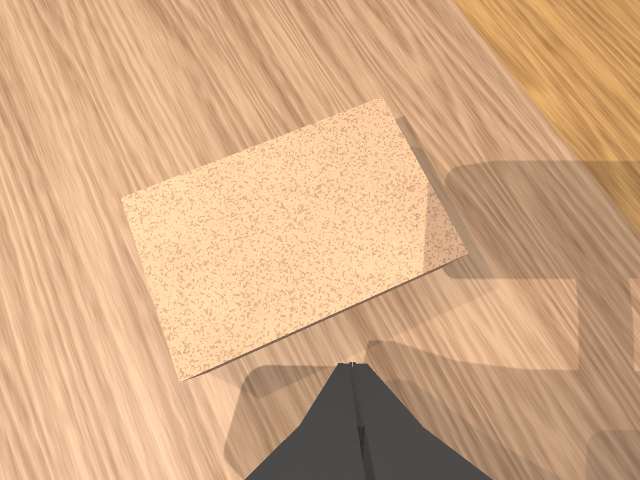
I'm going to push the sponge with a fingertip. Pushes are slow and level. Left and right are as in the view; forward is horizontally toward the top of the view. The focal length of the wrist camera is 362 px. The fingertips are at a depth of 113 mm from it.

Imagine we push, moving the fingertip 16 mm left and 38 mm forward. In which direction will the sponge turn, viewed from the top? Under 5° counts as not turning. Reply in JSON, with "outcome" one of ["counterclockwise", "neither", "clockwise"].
{"outcome": "neither"}

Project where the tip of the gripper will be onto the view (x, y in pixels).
[302, 257]

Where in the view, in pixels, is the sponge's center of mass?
[294, 235]

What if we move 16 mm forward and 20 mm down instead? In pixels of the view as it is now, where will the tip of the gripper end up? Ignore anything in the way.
[345, 326]
